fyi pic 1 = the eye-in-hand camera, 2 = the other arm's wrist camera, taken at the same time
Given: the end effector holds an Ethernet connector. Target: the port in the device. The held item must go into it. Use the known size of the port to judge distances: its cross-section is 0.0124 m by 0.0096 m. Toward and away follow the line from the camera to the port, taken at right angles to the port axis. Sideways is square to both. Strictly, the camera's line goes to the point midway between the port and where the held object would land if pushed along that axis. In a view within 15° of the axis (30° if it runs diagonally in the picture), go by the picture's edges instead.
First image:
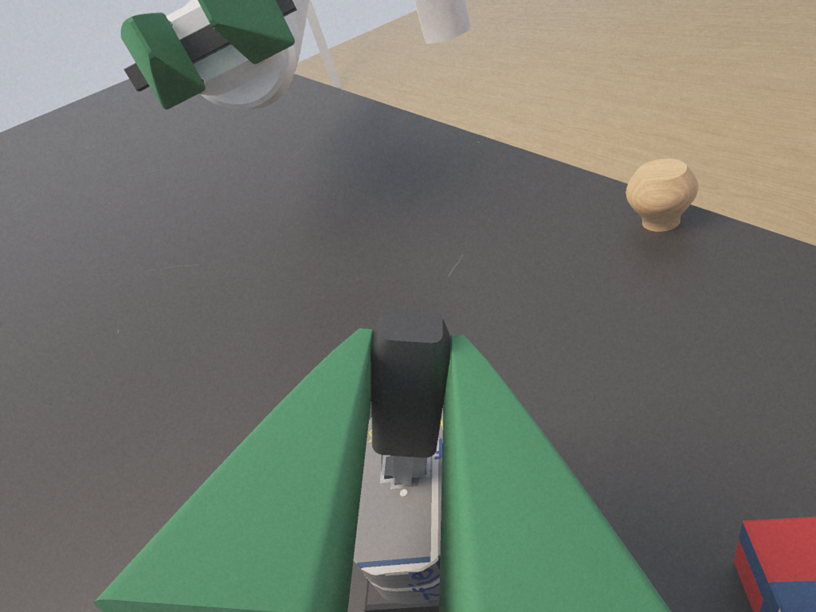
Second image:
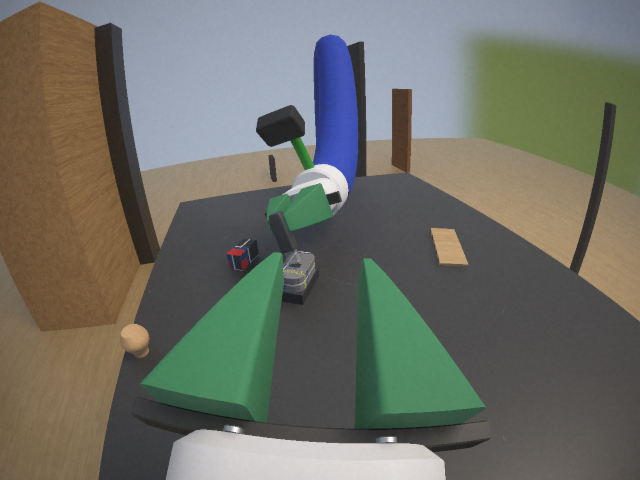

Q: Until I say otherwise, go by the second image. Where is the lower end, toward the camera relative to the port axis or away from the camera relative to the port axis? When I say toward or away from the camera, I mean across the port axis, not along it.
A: Away

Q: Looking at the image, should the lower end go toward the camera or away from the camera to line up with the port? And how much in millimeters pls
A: Toward, 1.5 mm

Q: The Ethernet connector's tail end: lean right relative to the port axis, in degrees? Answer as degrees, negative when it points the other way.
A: -16

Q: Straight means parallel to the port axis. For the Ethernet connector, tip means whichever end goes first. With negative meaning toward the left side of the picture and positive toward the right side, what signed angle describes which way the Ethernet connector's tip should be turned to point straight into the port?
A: -16°

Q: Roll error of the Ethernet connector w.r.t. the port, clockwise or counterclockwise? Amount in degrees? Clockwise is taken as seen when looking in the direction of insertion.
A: Clockwise, 1°

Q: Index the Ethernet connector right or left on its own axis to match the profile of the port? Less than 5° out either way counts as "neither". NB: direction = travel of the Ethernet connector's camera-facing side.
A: neither

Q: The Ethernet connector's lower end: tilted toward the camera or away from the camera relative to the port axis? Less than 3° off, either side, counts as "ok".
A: Toward

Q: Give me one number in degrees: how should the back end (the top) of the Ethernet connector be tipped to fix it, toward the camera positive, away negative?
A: +12°

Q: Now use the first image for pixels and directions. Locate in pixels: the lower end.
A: (403, 466)

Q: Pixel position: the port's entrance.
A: (405, 465)

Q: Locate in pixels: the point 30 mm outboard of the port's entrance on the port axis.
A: (371, 397)

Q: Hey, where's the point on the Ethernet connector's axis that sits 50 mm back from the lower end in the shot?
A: (411, 344)

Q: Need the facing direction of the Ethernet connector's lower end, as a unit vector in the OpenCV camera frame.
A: [-0.04, 0.72, 0.69]

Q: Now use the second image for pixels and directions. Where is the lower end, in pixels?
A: (295, 262)

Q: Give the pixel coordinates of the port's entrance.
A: (294, 265)

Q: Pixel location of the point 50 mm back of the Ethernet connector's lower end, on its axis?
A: (277, 218)

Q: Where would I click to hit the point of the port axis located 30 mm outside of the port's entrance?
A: (292, 239)

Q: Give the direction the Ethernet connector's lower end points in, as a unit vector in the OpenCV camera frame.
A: [0.34, 0.90, 0.28]

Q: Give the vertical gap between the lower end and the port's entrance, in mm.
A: 2.1 mm

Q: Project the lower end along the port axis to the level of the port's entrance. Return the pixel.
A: (295, 264)

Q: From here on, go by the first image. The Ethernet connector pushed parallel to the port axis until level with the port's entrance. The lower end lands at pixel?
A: (405, 470)
